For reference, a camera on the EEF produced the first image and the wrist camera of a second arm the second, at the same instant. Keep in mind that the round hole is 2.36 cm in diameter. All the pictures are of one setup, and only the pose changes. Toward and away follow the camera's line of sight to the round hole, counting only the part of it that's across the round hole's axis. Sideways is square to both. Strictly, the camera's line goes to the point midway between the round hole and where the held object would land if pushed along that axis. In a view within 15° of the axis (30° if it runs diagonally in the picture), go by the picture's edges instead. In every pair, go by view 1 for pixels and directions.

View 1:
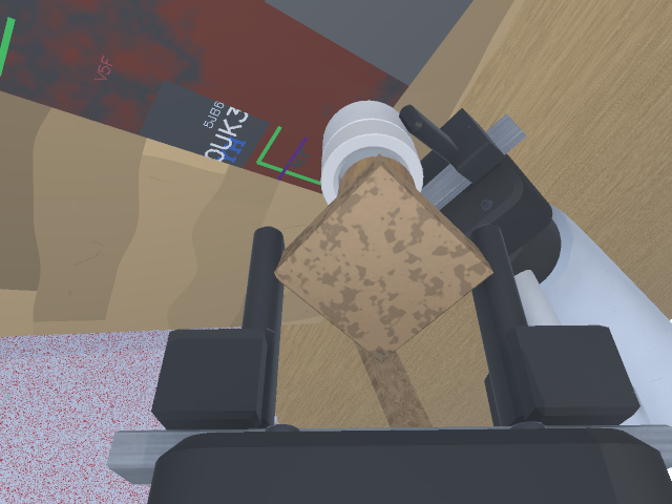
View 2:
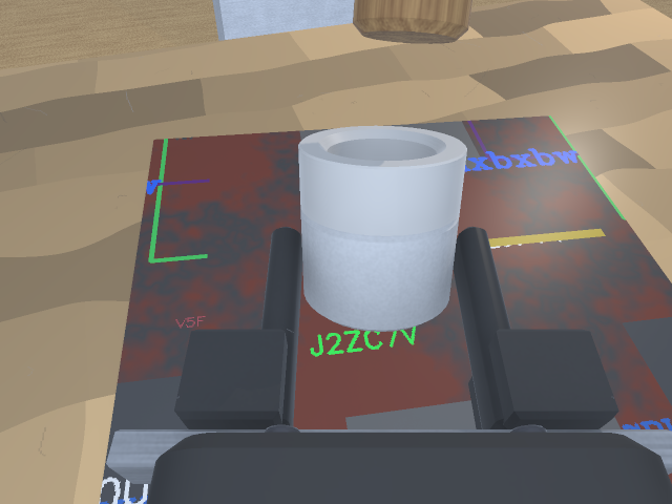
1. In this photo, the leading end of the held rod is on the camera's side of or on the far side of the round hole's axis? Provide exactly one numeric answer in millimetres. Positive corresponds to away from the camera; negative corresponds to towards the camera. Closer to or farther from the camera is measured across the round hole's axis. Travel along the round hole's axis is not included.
-7.1
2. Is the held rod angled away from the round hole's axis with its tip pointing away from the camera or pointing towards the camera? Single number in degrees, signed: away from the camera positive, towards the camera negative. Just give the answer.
9
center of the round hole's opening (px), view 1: (372, 183)
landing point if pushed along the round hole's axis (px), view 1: (372, 164)
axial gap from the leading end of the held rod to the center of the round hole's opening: 20.5 mm

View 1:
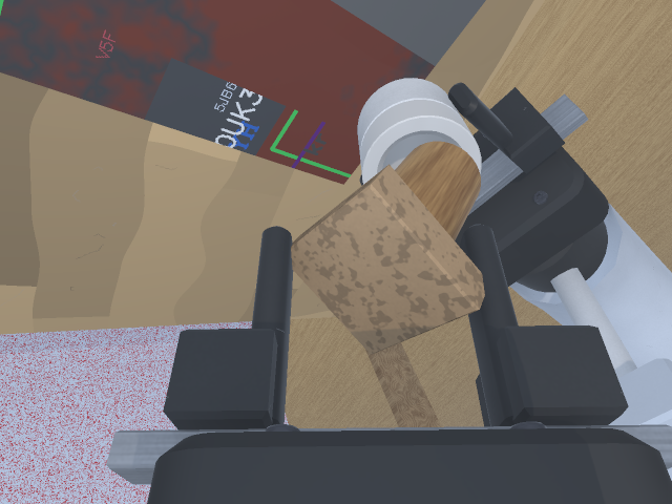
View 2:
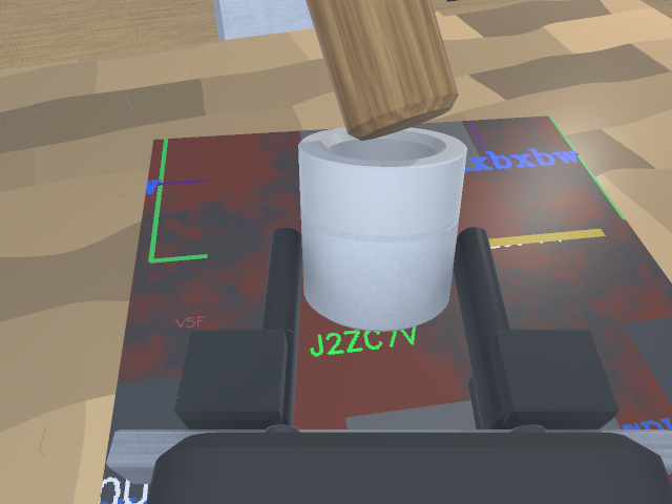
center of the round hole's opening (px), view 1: (421, 173)
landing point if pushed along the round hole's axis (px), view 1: (439, 170)
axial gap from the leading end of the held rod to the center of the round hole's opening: 4.5 mm
